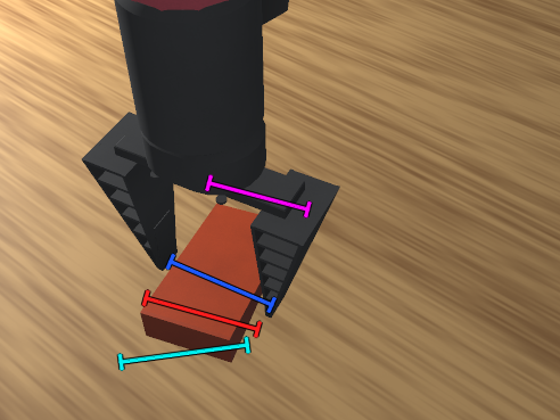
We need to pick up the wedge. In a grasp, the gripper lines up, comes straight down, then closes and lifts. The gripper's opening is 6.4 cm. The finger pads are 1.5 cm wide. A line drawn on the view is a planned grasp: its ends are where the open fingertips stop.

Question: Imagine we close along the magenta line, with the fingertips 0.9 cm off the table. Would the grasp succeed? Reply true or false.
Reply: false
